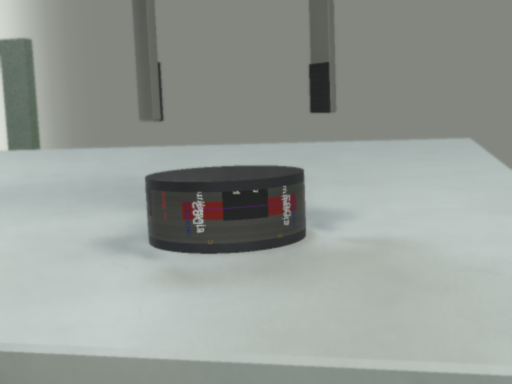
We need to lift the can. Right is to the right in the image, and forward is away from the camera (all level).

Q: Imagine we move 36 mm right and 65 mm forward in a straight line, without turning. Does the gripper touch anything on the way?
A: No
